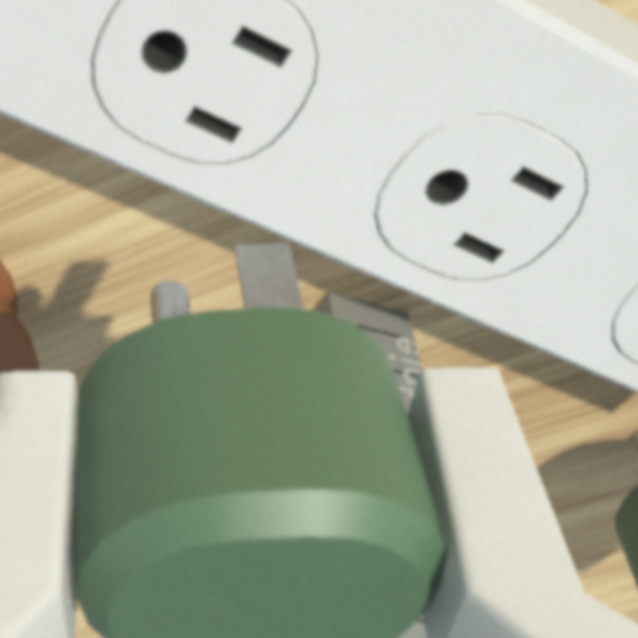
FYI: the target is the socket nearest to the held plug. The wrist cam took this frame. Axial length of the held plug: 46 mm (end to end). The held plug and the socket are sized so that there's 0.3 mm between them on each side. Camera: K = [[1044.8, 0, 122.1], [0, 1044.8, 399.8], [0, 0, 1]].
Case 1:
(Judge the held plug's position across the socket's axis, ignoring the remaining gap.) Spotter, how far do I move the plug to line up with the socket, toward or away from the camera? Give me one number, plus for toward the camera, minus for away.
+14.4 mm

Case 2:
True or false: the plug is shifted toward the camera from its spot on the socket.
False

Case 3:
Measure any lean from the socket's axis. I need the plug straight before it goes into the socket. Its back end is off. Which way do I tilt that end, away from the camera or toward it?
Toward the camera.

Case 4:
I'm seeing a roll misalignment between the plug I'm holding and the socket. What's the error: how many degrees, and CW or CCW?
28° CCW

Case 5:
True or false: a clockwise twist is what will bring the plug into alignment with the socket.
True

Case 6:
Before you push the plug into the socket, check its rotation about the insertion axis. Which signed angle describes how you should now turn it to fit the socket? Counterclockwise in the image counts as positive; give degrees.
-28°

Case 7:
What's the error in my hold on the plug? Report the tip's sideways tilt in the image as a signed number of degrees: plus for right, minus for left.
-3°
